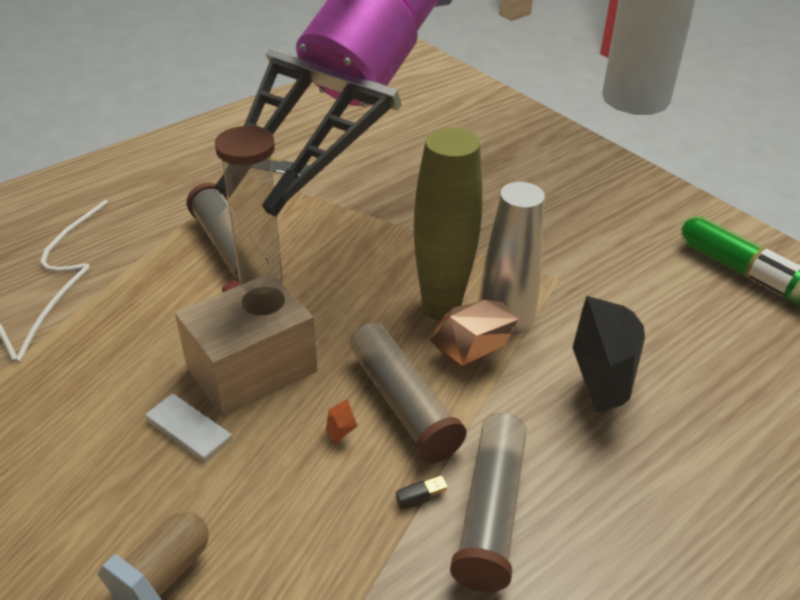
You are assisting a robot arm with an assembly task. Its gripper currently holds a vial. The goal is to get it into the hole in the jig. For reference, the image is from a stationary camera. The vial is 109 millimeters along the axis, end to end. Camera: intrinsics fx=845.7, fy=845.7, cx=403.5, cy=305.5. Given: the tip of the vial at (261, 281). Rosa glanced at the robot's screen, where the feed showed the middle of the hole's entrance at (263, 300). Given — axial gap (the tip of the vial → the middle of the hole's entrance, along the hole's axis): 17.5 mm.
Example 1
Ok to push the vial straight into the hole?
Yes. It's lined up and straight, so push it straight in.

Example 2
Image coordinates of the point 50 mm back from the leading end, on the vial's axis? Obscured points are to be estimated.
(254, 221)

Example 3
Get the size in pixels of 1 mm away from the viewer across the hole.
1.0

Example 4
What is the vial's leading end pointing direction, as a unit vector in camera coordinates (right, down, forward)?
[-0.02, 0.74, 0.67]

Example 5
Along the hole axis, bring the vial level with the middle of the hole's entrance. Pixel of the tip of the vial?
(263, 300)

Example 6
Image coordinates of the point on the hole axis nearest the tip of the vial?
(260, 281)
